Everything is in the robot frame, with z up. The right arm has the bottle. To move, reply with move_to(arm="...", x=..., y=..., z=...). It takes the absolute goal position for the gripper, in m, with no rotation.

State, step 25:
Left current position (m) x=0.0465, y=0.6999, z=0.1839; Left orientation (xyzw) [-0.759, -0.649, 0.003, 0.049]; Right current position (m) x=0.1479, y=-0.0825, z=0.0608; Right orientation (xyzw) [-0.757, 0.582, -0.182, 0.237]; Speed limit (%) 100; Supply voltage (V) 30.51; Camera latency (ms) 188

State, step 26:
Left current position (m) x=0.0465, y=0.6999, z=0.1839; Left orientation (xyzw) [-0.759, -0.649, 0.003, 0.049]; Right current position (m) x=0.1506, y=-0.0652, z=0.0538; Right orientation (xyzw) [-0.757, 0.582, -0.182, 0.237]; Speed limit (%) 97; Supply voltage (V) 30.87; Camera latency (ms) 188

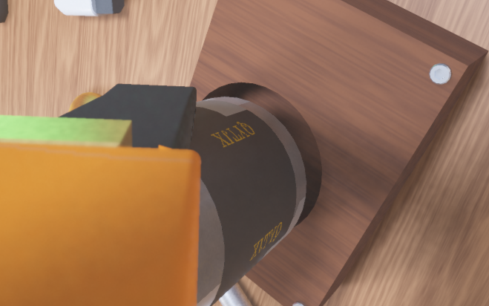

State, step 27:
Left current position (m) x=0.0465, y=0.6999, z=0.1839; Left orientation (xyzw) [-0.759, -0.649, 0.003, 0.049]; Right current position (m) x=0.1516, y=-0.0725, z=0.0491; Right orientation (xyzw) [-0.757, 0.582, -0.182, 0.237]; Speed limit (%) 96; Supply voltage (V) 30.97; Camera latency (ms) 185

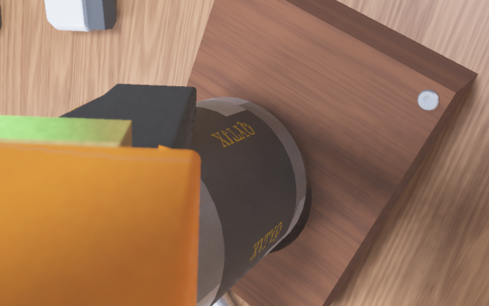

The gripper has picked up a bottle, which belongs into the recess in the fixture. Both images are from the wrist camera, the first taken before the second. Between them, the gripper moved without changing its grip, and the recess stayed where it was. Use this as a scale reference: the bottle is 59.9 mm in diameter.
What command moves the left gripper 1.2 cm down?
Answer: move_to(arm="left", x=0.0465, y=0.6999, z=0.1719)
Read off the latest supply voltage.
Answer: 30.97 V
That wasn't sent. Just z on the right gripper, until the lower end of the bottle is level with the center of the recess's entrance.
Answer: move_to(arm="right", x=0.1516, y=-0.0725, z=0.0411)
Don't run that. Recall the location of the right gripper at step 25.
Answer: x=0.1479, y=-0.0825, z=0.0608
